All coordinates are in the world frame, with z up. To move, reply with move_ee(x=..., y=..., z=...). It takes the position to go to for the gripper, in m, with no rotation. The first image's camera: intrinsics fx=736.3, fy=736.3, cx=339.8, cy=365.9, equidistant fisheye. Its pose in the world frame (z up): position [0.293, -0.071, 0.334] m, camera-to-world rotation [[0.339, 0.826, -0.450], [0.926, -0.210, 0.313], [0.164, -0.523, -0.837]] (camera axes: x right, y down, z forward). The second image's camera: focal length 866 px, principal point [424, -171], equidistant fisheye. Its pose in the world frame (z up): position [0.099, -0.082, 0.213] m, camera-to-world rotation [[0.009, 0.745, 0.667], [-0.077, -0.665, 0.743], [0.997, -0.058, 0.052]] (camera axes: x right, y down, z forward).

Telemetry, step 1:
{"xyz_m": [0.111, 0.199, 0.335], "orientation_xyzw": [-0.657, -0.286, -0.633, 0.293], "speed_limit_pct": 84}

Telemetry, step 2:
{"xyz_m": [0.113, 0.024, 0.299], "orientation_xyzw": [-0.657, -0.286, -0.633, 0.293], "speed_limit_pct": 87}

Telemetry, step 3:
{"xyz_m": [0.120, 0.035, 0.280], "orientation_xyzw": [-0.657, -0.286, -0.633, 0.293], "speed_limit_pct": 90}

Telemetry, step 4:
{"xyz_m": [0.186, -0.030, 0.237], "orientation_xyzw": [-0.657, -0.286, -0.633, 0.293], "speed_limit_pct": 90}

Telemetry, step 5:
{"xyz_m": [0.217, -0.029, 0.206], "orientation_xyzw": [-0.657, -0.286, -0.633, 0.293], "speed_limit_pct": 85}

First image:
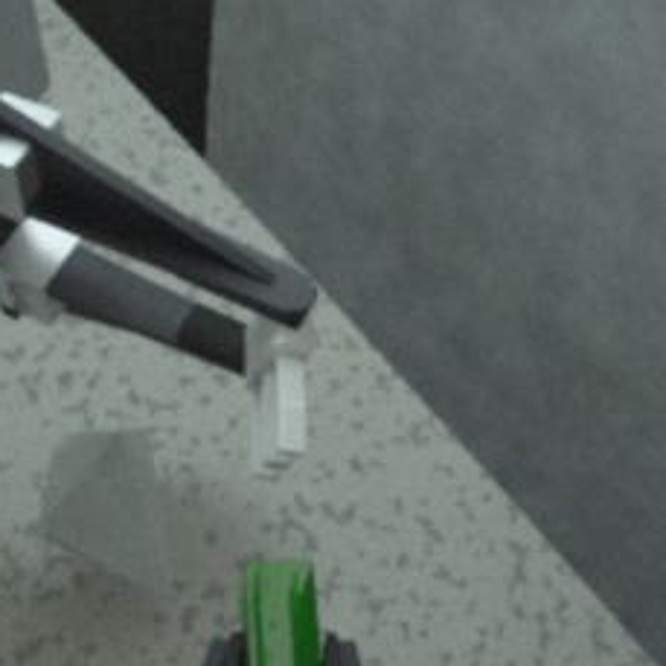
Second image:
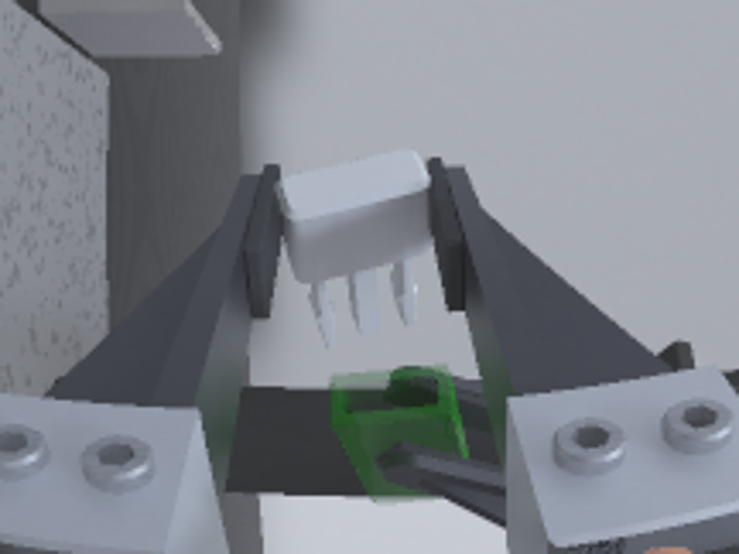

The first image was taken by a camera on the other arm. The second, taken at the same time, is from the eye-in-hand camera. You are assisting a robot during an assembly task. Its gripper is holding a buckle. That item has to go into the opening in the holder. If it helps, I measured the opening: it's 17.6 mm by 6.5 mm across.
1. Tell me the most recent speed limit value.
85%
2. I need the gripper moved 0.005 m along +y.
move_ee(x=0.217, y=-0.024, z=0.206)
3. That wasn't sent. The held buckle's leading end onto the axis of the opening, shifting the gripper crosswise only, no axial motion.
move_ee(x=0.216, y=-0.031, z=0.206)
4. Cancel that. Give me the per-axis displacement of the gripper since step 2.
[0.104, -0.053, -0.093]
